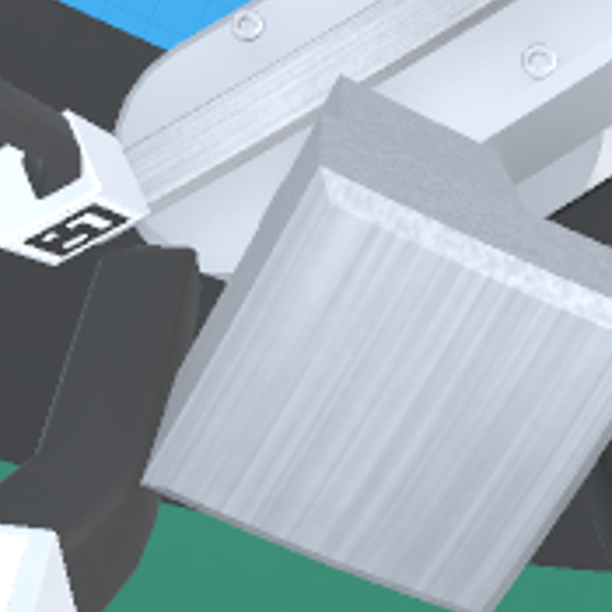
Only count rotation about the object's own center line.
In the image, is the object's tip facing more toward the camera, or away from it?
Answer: Away
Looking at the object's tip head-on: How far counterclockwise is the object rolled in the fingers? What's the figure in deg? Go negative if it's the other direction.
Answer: 27.7
